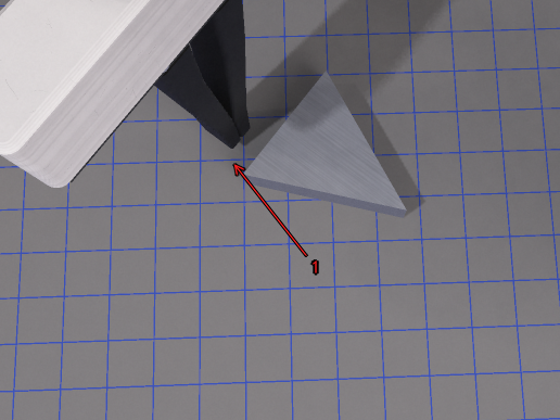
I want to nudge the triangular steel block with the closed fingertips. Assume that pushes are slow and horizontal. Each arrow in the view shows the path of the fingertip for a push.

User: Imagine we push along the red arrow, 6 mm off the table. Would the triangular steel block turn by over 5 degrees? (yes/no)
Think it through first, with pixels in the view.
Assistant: The push goes from (306, 255) to (235, 165).
In the view, it goes mostly up.
The center of mass is at (325, 156).
The push's line passes left of the center of mass.
Pushing up, left of the center of mass, turns it clockwise.
Answer: yes
